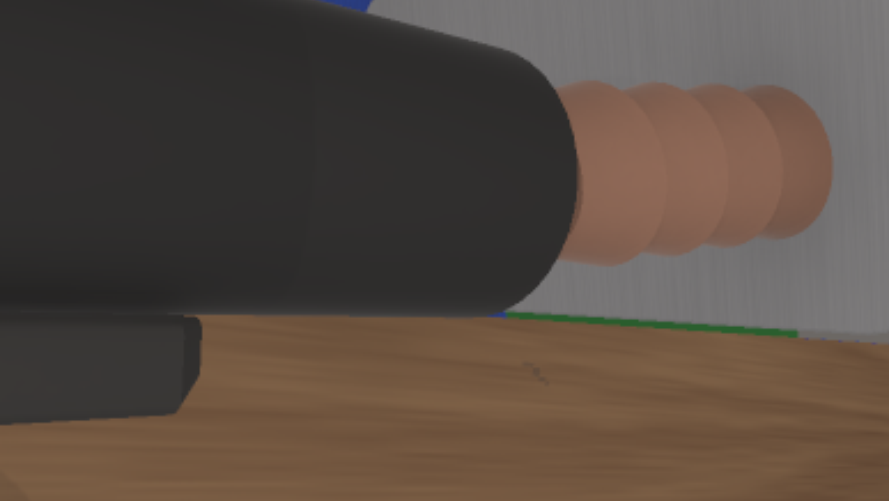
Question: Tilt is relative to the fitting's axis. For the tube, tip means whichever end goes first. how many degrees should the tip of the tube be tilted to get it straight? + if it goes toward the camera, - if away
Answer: +2°
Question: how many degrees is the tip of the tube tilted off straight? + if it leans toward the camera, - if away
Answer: -2°
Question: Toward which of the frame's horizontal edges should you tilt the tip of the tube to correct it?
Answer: Toward the top edge
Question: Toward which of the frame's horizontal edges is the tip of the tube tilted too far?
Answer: Toward the bottom edge
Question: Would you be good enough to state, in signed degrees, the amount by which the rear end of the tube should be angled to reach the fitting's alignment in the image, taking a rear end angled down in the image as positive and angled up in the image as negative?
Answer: +10°
